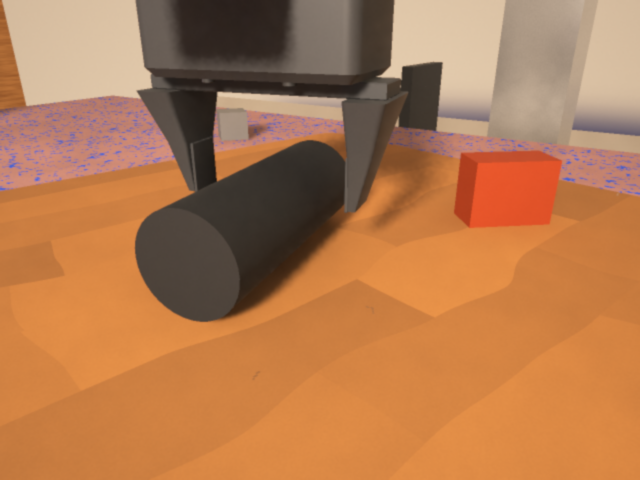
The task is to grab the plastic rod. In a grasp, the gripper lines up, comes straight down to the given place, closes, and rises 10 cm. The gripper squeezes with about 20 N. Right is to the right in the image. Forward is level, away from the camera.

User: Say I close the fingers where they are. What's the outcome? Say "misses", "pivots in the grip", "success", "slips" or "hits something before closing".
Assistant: success
